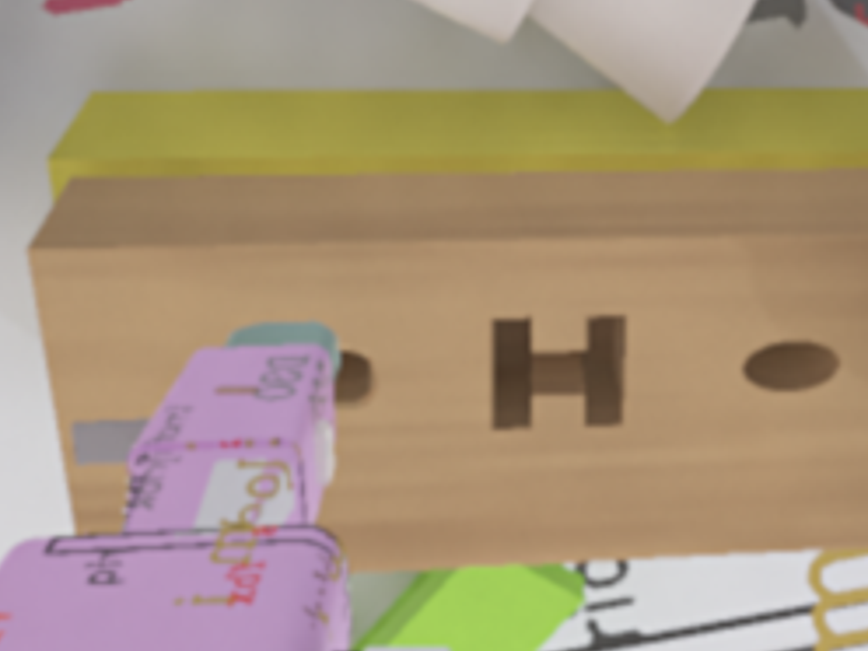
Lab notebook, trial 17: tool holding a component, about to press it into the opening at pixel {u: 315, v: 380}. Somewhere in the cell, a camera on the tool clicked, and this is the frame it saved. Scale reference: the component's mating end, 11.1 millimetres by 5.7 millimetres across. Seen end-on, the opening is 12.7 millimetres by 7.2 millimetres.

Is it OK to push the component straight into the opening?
Not yet. Tilt the component's rear end 4° right and 9° away from the camera, pivoting on its tip. Shift the component 3.8 mm right and 12.1 mm away from the camera. Then slide it straight in.
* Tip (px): x=287, y=340
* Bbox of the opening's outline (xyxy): [258, 353, 372, 407]
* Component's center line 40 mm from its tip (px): x=197, y=557
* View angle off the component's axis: 26°
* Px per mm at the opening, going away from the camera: 7.3
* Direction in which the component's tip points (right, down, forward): [-0.09, -0.27, 0.96]
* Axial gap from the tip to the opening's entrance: 11.0 mm
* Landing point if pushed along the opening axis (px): x=301, y=286
